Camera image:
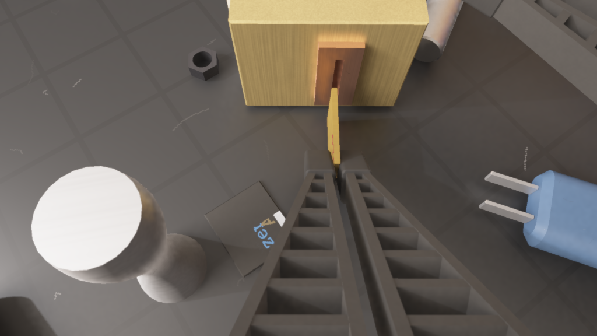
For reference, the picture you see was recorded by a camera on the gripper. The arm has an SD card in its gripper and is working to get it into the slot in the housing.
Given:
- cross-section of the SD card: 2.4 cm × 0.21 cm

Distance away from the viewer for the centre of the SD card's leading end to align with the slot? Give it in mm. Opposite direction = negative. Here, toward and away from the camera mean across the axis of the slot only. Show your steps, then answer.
Leading end at (331, 104), slot at (336, 79)
Gap along the axis ≈ 3.8 mm
Pushed straight in, it lands at (331, 96)
Its miss has a component of 16.1 px away from the viewer
Scale that way ≈ 1.39 px/mm
Offset = 16.1 / 1.39 = 11.6 mm
Answer: -11.6
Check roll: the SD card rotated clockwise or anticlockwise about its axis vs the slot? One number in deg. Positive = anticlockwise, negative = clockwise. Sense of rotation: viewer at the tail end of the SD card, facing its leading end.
0
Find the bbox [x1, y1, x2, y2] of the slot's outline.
[330, 59, 344, 97]
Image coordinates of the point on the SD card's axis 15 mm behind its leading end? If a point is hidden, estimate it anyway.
(332, 136)
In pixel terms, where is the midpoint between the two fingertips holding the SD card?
(333, 165)
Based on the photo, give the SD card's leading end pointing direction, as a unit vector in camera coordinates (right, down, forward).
[0.00, -0.92, 0.39]
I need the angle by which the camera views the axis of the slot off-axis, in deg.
55
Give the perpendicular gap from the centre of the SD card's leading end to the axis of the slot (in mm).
11.8
